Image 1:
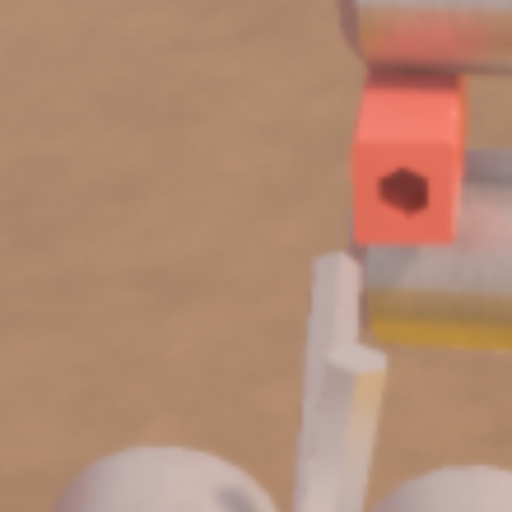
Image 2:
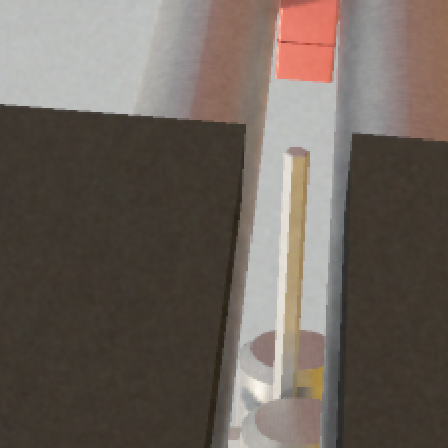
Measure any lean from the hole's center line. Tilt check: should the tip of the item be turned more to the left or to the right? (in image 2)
right
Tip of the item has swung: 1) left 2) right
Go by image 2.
1
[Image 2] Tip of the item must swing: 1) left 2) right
2
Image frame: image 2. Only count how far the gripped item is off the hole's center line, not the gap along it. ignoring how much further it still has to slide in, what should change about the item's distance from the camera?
make it closer
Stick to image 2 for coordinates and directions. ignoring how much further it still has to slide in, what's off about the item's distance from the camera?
it's too far
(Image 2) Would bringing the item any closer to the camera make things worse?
No
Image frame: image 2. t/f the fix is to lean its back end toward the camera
false
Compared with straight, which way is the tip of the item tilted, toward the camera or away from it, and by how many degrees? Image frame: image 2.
Away from the camera, 3°
